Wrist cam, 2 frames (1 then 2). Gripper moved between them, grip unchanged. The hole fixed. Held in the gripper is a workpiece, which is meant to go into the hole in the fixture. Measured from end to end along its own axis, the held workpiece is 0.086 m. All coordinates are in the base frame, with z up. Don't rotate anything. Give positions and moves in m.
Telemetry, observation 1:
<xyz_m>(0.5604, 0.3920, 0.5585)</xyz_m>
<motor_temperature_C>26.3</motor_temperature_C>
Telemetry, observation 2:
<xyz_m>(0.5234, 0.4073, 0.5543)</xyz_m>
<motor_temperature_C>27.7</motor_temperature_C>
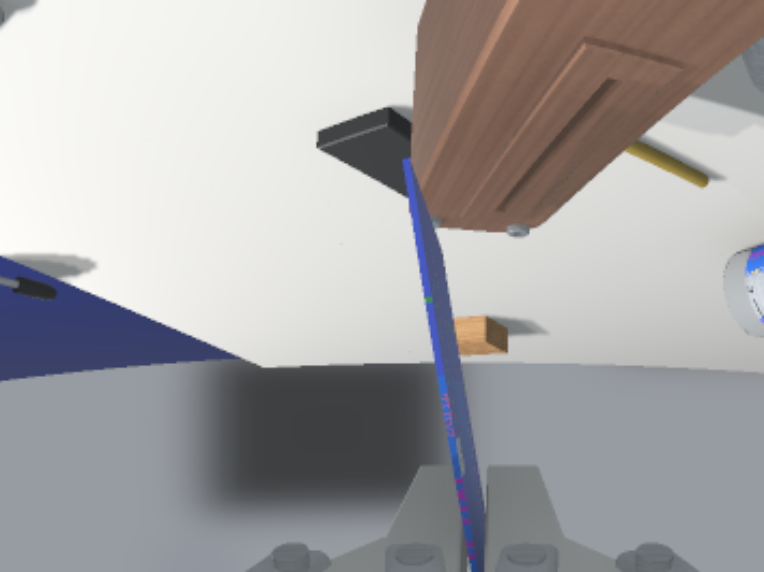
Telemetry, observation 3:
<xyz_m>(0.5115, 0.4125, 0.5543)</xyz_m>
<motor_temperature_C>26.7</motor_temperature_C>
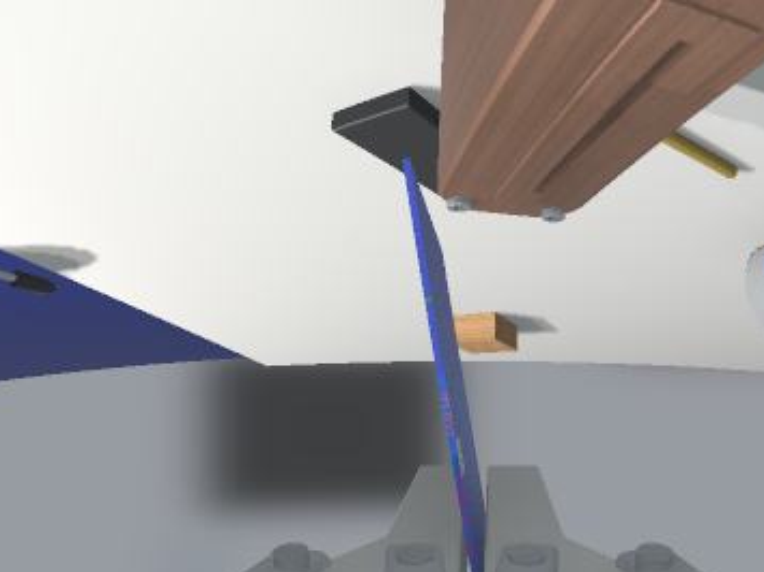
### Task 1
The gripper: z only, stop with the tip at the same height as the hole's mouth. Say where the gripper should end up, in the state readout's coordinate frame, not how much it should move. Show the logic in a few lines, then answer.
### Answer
Now at (0.5115, 0.4125, 0.5543)
Move by (0.0000, 0.0000, -0.0129)
x: 0.5115 + 0.0000 = 0.5115
y: 0.4125 + 0.0000 = 0.4125
z: 0.5543 - 0.0129 = 0.5414
So: (0.5115, 0.4125, 0.5414)

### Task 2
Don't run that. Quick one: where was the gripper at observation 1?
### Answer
(0.5604, 0.3920, 0.5585)

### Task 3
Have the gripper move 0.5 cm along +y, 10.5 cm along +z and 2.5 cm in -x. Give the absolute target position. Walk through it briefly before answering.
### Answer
Now at (0.5115, 0.4125, 0.5543)
Move by (-0.0250, 0.0050, 0.1050)
x: 0.5115 - 0.0250 = 0.4865
y: 0.4125 + 0.0050 = 0.4175
z: 0.5543 + 0.1050 = 0.6593
So: (0.4865, 0.4175, 0.6593)

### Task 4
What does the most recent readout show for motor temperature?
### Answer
26.7 C
